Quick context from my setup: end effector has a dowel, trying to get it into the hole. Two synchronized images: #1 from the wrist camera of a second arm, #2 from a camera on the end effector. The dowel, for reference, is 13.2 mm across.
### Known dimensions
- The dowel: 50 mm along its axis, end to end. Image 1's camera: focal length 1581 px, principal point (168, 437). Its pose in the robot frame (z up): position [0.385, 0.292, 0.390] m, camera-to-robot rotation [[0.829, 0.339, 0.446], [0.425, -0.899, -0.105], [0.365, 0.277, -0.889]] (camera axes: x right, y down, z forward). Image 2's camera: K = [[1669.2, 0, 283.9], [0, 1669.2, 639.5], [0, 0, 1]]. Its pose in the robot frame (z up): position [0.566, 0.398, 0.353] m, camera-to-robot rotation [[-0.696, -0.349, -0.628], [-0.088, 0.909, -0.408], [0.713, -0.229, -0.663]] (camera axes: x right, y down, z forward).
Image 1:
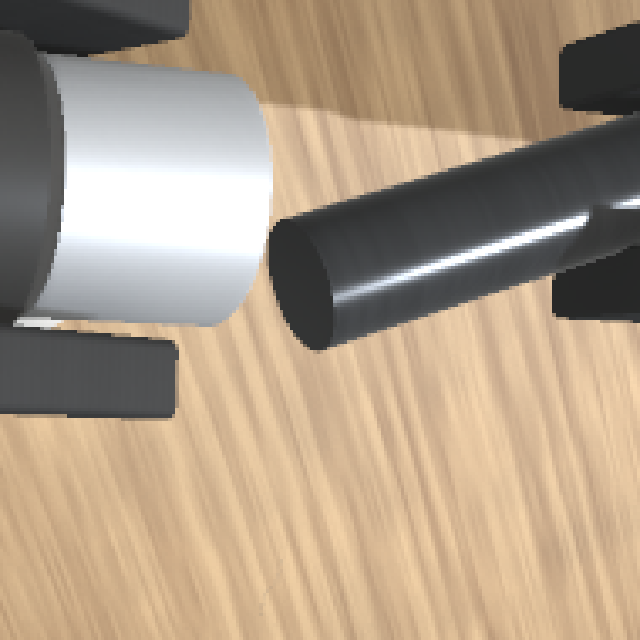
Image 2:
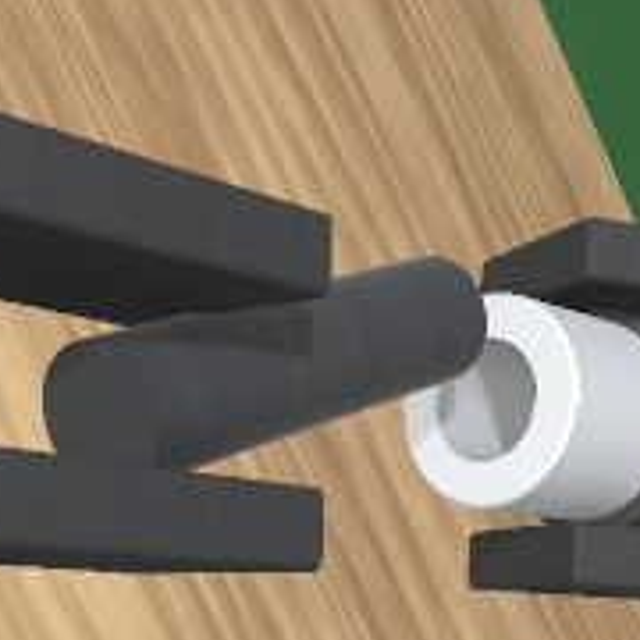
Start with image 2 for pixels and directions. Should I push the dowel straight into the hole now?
Not yet. Tilt the dowel's back end 17 deg toward the top of the picture and 9 deg to the far side, pivoting on its leading end. Shift the dowel 7.0 mm toward the bottom of the picture and 2.3 mm to the near side. Then push it straight in.
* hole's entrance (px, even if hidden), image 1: (218, 201)
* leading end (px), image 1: (300, 285)
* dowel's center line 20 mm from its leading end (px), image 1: (476, 230)
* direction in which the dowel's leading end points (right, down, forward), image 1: [-0.90, 0.31, -0.31]
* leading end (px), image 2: (433, 319)
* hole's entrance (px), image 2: (484, 400)
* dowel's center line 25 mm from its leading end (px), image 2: (285, 363)
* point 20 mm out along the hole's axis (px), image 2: (364, 375)
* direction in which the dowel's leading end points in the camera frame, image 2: [0.62, -0.30, 0.73]
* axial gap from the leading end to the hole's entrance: 8.9 mm
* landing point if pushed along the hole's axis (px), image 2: (484, 332)
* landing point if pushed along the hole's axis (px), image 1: (215, 280)
